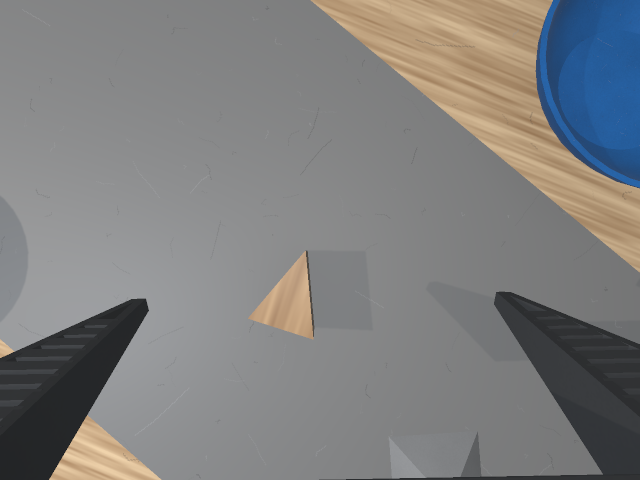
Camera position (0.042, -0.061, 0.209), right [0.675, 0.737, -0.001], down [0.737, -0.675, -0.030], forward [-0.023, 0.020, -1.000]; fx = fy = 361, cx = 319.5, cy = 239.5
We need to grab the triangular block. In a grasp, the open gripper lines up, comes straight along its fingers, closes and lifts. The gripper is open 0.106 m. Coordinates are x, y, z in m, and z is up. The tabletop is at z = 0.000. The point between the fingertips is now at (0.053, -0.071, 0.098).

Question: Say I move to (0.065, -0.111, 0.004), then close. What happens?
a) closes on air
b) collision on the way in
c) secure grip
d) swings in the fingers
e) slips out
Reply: a
